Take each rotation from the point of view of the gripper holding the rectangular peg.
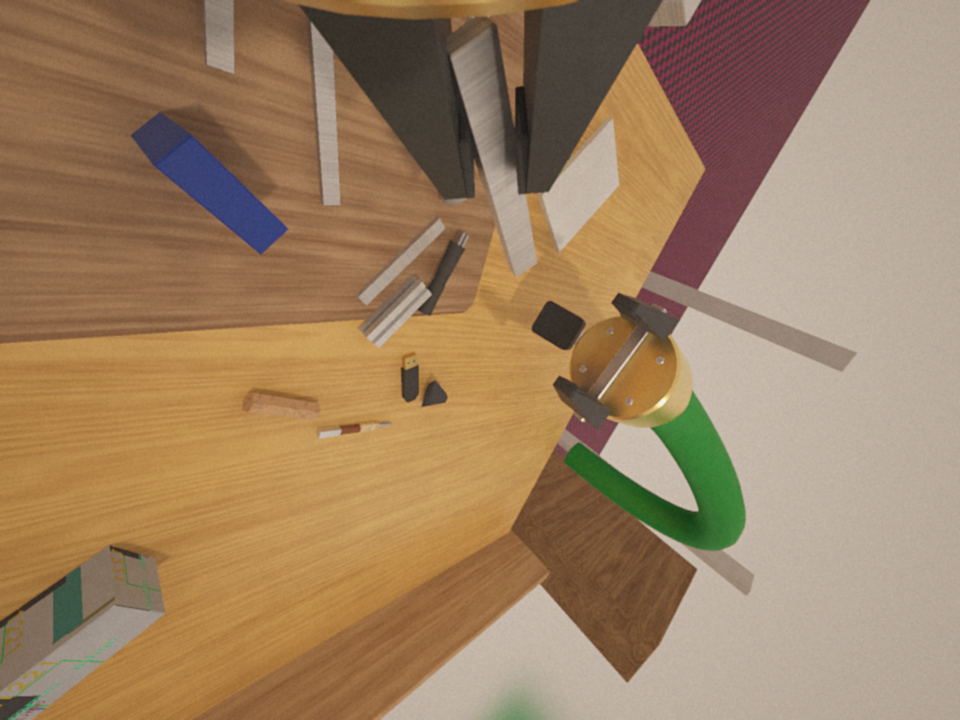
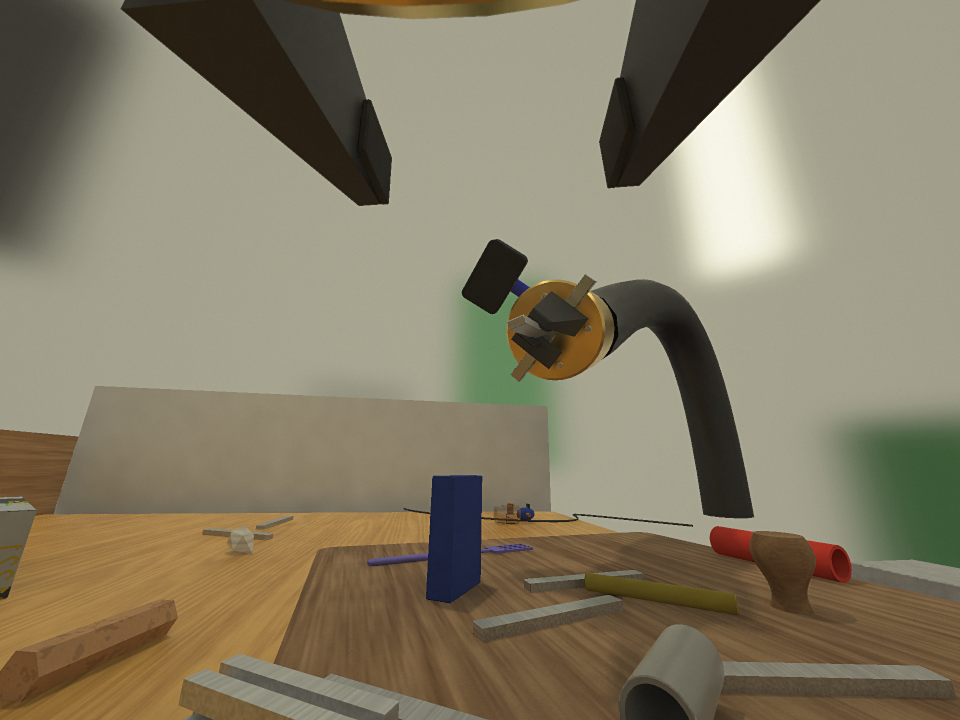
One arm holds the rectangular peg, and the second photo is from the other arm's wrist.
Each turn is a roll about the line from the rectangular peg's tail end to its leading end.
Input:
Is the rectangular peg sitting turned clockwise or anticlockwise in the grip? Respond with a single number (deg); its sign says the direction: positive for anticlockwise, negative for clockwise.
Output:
30
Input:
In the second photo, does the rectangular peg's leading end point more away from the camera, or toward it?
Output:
Toward
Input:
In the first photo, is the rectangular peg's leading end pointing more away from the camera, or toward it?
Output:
Away
